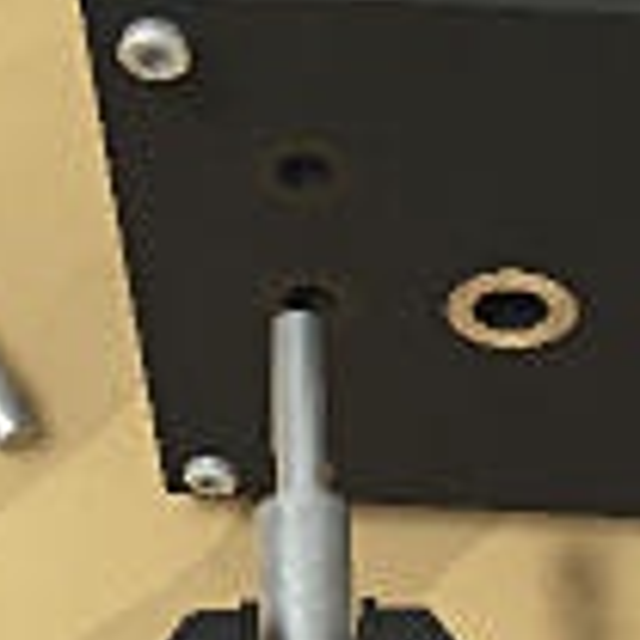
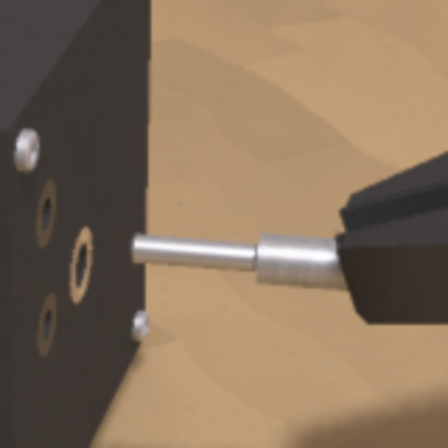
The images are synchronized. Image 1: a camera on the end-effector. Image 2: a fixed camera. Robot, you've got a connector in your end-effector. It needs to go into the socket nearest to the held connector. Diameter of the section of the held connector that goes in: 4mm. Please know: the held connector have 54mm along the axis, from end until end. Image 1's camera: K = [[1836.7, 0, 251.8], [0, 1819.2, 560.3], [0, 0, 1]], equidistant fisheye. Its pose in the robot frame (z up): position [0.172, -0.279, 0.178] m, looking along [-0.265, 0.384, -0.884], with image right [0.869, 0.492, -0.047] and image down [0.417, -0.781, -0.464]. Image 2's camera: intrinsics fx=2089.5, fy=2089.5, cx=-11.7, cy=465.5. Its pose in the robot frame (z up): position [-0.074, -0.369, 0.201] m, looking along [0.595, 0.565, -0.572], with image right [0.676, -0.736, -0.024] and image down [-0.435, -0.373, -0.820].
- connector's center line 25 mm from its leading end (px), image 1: (305, 595)
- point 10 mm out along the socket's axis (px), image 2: (114, 222)
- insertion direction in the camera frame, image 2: [-0.95, -0.16, 0.27]
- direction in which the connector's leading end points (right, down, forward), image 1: [-0.01, -0.88, 0.47]
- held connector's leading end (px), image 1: (297, 319)
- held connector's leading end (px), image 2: (131, 247)
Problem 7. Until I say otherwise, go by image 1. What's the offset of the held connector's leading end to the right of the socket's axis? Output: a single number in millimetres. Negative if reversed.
0
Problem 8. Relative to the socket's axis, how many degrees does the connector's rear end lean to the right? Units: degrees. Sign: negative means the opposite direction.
6
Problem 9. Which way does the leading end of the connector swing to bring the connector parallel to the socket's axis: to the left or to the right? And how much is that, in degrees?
right, 6°
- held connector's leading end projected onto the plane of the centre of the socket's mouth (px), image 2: (46, 236)
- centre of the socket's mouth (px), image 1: (304, 172)
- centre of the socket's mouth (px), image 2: (46, 213)
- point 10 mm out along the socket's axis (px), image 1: (296, 268)
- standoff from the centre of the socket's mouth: 12 mm
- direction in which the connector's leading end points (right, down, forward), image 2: [-0.98, -0.10, 0.19]
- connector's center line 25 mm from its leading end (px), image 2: (309, 262)
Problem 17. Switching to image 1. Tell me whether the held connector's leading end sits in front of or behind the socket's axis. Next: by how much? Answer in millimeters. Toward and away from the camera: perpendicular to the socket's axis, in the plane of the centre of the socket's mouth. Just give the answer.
behind, 4 mm
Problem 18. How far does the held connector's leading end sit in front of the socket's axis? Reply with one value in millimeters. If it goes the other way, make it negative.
-4
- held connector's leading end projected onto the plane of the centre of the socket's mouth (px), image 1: (307, 201)
